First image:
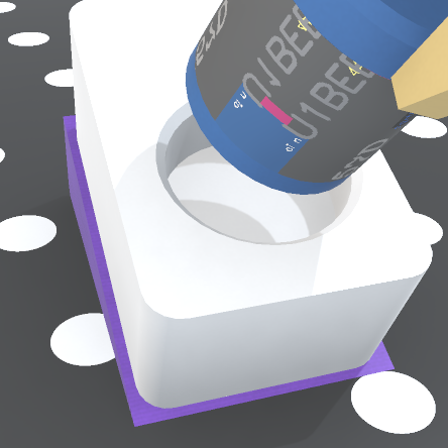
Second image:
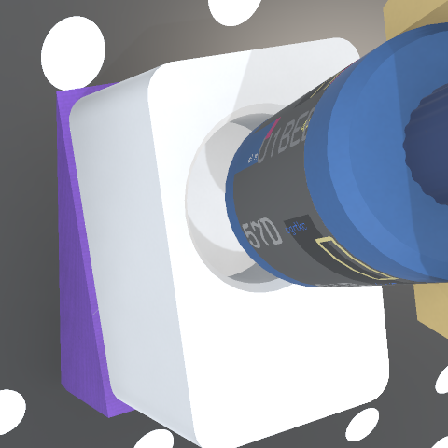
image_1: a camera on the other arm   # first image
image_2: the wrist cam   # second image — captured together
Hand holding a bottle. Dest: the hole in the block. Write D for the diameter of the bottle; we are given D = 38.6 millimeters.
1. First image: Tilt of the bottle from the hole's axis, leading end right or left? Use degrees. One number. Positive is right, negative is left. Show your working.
Leading end at [272, 113]
20 mm back along its center line: [328, 45]
If it were straight, that would be at [293, 27]
The difference has a component of 38.2 px right
At about 5.79 px/mm, that's 38.2 / 5.79 = 6.6 mm
Its tail end leans asin(6.6 / 20) = 19° that way, so its leading end points left
Final answer: -19
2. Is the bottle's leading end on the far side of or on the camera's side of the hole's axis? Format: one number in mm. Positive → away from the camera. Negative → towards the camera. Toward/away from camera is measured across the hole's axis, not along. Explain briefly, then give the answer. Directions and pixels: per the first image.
The first image: leading end at [272, 113], hole at [261, 160]
The second image: leading end at [312, 197], hole at [266, 199]
Let g be the gap along the axis, d the offset away from the first image's camera, and s the offset to the right in the first image
s ≈ 0.0 mm
In the first image it looks 9.3 mm out along the axis: 0.7 g + 0.72 d = 9.3
In the second image it looks 0.0 mm across the axis (down is positive): 0.95 d - 0.32 s = 0.0
Solving: g = 13.3 mm, d = 0.0 mm
Final answer: 0.0
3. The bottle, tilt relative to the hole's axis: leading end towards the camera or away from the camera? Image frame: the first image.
Away
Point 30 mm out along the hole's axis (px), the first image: [289, 43]
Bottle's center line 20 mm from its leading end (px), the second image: [371, 178]
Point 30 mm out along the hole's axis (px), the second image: [384, 195]
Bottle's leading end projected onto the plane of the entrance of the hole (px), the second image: [266, 199]
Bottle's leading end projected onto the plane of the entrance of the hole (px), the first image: [261, 160]
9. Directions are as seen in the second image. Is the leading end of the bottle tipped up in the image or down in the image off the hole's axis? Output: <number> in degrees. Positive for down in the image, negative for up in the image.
9
